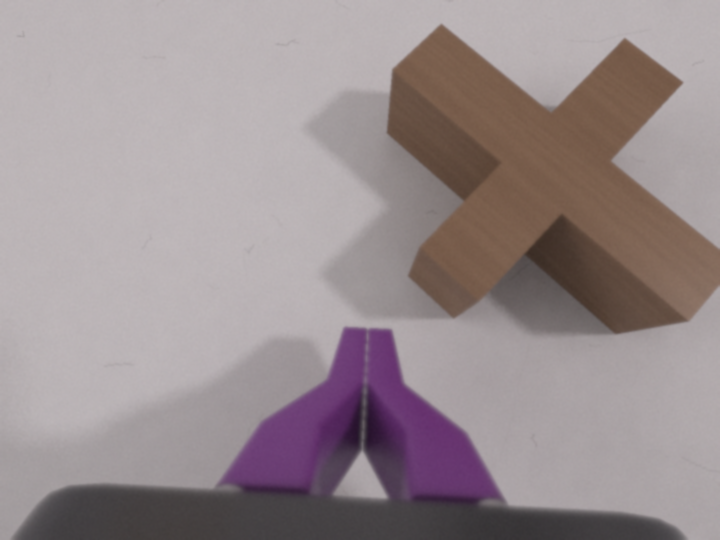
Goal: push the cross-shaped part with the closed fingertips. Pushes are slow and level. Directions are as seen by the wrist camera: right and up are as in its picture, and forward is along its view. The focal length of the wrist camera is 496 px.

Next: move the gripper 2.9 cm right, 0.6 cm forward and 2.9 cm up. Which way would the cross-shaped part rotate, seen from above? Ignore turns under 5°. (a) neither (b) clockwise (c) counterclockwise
a

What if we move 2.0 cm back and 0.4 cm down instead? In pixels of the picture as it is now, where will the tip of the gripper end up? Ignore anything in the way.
[367, 397]

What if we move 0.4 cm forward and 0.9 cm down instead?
[366, 392]

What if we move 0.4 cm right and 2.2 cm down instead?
[384, 453]
